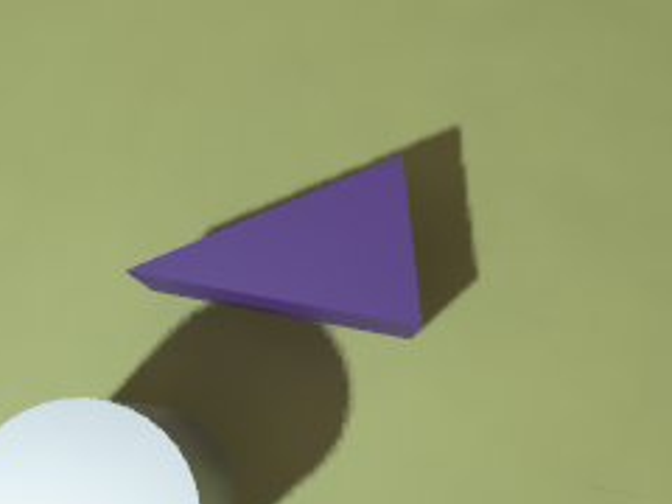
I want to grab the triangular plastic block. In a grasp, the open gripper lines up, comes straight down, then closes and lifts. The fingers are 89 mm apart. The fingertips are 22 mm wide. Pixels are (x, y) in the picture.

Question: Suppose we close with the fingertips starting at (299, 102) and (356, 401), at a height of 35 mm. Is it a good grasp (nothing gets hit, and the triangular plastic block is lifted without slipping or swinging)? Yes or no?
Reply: Yes
